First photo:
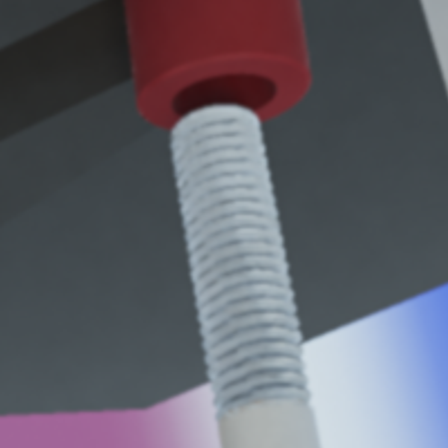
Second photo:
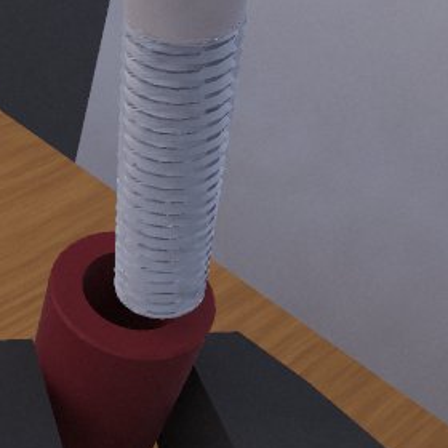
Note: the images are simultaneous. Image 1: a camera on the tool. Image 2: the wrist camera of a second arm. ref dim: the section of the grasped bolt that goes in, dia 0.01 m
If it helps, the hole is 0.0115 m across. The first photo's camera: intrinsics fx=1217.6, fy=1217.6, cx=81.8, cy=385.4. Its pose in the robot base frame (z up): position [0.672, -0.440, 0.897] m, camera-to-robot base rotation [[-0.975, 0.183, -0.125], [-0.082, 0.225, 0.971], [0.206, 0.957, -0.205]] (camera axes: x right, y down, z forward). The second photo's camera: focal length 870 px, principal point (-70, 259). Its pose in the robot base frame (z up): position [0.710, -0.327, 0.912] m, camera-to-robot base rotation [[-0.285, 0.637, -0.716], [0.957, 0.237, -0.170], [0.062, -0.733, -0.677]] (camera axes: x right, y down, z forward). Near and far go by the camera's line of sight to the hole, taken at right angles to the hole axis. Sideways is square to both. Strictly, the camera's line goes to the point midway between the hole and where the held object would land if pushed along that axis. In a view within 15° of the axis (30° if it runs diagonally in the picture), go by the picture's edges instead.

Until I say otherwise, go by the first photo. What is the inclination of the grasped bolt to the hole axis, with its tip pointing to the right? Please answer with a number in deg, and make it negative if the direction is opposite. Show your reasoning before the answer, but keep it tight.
Tip at (214, 129)
30 mm back along its center line: (259, 381)
If it were straight, that would be at (249, 397)
The difference has a component of 12.0 px to the right
At about 9.86 px/mm, that's 12.0 / 9.86 = 1.2 mm
Its tail end leans asin(1.2 / 30) = 2° that way, so its tip points to the left
Final answer: -2
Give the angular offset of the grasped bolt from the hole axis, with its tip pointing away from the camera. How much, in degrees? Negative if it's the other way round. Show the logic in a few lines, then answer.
If it were straight, the grasped bolt would be seen about 67° from end-on
It's seen about 57° from end-on
Its tail end leans 67 - 57 = 10° nearer to the camera, so its tip points further from the camera
Final answer: 10
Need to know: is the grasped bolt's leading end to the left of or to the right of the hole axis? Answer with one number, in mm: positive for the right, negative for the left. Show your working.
Tip at (214, 129), hole at (223, 98)
Gap along the axis ≈ 2.5 mm
Pushed straight in, it lands at (211, 108)
Its miss has a component of 13.9 px to the left
Scale that way ≈ 9.27 px/mm
Offset = 13.9 / 9.27 = 1.5 mm
Final answer: -1.5
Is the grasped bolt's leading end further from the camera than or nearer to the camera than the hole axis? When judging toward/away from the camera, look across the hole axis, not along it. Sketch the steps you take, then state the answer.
The first photo: tip at (214, 129), hole at (223, 98)
The second photo: tip at (159, 286), hole at (132, 289)
Let g be the gap along the axis, d the offset away from the first photo's camera, and s the offset to the right in the first photo
s ≈ -1.5 mm
In the first photo it looks 3.2 mm out along the axis: 0.91 g + 0.41 d = 3.2
In the second photo it looks 2.6 mm across the axis (right is positive): 0.94 d - 0.35 s = 2.6
Solving: g = 2.5 mm, d = 2.2 mm
Final answer: further
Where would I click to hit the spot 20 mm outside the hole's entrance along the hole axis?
(247, 274)
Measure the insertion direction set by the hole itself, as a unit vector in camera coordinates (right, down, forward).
[-0.10, -0.97, 0.20]
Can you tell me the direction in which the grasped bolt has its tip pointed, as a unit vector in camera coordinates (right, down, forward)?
[-0.11, -0.92, 0.37]
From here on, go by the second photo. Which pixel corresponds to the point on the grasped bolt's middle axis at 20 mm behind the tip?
(172, 144)
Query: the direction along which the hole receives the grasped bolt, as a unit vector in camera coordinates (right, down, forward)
[-0.05, 0.66, 0.75]
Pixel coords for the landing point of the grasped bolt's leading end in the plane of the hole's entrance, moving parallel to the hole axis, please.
(153, 301)
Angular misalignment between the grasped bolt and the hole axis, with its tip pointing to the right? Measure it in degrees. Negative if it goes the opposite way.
10
